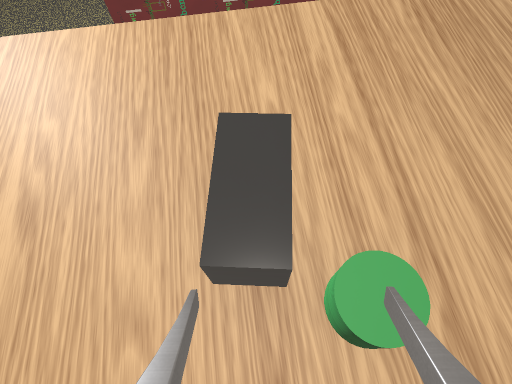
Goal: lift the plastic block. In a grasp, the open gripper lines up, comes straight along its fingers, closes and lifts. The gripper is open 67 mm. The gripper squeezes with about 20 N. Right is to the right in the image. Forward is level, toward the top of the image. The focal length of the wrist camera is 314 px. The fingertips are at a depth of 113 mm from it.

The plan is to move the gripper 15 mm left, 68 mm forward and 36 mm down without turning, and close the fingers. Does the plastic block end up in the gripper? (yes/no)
yes

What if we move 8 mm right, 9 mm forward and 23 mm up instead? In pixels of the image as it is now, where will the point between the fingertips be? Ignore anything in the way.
[321, 253]

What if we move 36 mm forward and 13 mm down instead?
[284, 216]

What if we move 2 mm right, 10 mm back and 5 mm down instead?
[297, 327]

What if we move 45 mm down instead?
[284, 310]

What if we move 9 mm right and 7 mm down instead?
[312, 298]

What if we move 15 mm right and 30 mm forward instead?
[325, 217]
